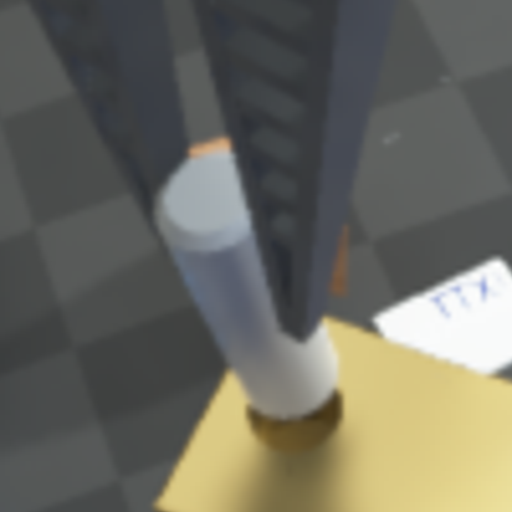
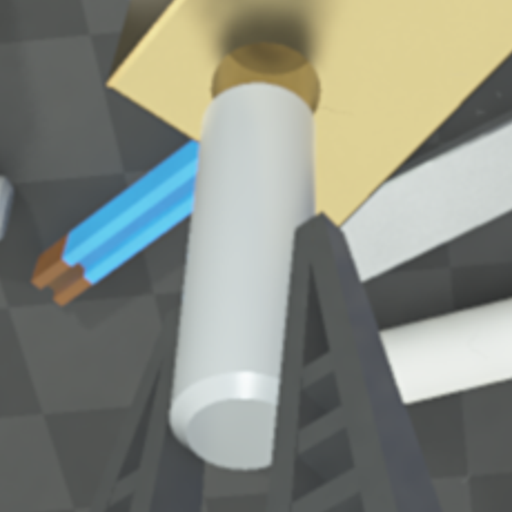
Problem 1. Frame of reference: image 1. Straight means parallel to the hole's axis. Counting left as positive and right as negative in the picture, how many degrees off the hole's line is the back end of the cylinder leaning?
6°
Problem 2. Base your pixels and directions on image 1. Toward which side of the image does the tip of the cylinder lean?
Right
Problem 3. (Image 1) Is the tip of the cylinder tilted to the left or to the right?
The tip is tilted to the right.
